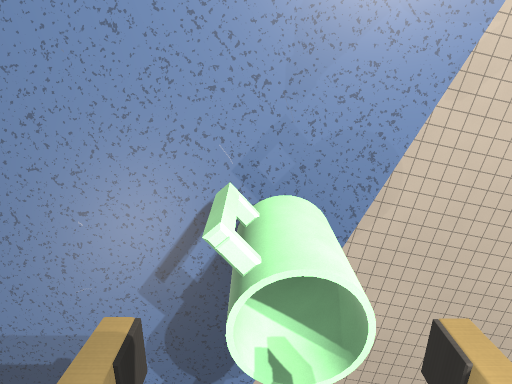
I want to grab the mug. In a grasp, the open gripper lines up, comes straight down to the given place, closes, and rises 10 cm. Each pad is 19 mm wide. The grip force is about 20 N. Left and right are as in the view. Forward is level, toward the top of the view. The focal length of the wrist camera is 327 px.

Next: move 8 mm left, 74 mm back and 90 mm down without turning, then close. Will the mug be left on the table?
Yes.
